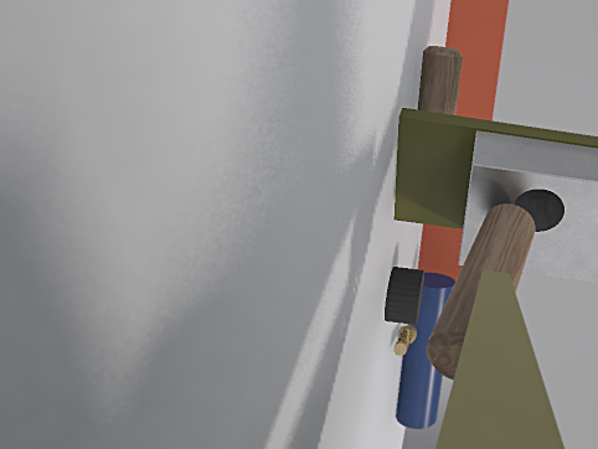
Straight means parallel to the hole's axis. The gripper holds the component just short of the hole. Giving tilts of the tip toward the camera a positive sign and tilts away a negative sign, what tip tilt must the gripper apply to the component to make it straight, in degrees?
+3°

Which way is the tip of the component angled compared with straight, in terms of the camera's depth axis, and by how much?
Away from the camera, 3°

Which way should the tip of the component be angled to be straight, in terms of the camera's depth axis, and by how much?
Toward the camera, 3°

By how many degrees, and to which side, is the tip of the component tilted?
12° to the right

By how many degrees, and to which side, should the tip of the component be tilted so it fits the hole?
12° to the left

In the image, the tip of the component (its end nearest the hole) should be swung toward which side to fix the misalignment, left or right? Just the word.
left

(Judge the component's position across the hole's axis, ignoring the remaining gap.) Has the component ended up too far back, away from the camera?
Yes

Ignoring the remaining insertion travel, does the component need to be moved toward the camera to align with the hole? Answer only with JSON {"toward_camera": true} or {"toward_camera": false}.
{"toward_camera": true}

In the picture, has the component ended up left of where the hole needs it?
Yes
